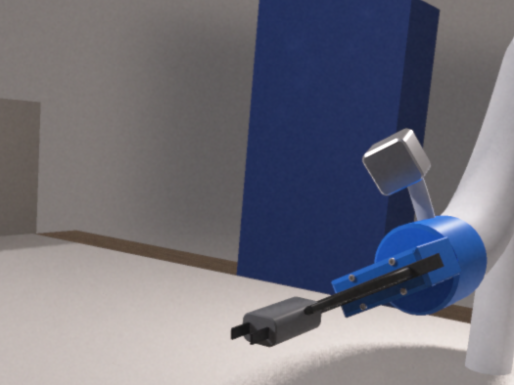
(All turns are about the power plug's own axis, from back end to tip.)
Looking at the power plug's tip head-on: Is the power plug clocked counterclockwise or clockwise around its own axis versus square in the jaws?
clockwise
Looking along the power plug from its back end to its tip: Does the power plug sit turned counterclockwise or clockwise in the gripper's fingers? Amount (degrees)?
counterclockwise, 29°
